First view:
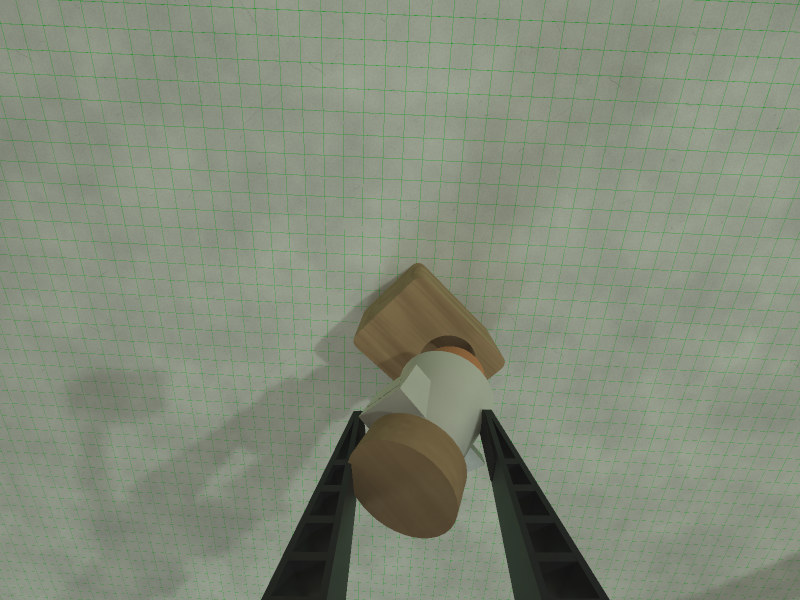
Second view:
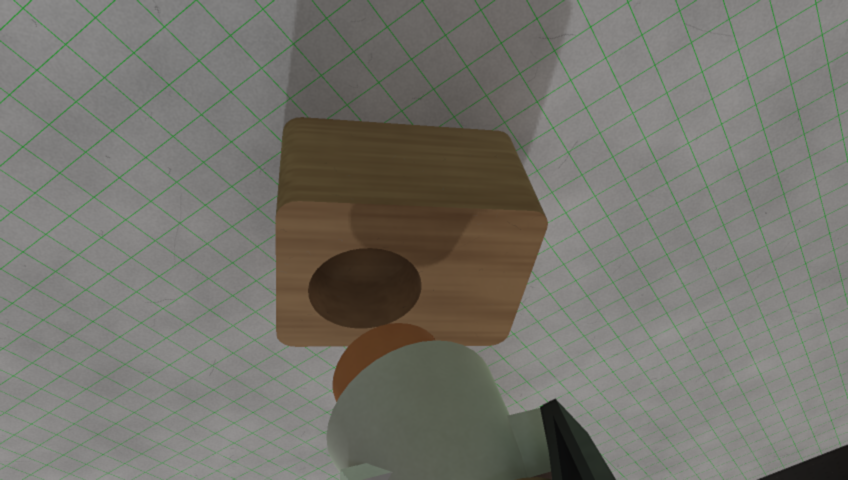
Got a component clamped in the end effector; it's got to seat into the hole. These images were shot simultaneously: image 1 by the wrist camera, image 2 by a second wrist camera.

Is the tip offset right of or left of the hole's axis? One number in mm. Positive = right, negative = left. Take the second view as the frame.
3.6

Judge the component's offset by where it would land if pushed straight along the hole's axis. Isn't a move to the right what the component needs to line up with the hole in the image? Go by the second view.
No

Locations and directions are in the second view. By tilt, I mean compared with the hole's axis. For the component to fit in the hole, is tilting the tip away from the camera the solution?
No

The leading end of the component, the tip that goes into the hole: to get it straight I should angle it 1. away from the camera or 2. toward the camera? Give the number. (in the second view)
2

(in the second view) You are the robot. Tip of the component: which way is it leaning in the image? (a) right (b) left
b

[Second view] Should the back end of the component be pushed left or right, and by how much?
Left, 16°

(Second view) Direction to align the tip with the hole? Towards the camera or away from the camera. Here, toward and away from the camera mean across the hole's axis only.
towards

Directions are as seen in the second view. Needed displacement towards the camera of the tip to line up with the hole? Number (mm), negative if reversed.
5.5
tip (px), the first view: (454, 372)
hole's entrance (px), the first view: (447, 361)
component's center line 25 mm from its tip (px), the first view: (440, 402)
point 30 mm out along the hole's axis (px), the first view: (454, 391)
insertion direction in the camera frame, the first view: [0.02, -0.30, 0.95]
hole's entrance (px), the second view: (365, 290)
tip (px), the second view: (386, 370)
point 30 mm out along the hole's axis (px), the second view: (372, 377)
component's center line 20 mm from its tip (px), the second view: (416, 420)
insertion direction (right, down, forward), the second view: [-0.13, -0.65, 0.74]
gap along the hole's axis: 24.0 mm
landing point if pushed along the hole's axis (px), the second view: (379, 303)
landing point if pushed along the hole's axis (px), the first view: (448, 350)

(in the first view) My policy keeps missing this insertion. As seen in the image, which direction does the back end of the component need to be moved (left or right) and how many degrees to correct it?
Right, 21 degrees

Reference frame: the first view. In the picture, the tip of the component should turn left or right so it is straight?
left
